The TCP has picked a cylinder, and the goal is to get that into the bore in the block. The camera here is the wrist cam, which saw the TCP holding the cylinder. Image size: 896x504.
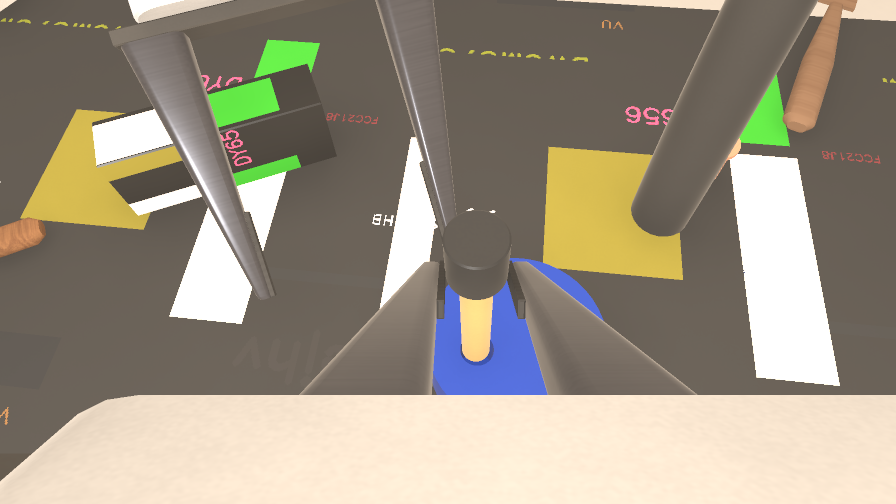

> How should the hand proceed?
Move the cylinder 1 mm farther from the camera. Then slide it straight in.
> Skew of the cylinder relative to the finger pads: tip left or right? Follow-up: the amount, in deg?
right, 2°
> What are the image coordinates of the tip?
(475, 348)
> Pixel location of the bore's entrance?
(477, 349)
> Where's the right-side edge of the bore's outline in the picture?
(493, 350)
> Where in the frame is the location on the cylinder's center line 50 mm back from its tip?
(476, 289)
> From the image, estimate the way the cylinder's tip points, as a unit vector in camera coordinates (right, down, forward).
[0.04, 0.48, 0.88]
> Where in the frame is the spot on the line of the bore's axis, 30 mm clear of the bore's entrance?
(479, 318)
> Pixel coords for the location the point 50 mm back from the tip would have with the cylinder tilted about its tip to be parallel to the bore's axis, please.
(479, 289)
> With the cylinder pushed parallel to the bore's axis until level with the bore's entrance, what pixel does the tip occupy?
(475, 351)
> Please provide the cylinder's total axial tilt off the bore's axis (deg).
1°
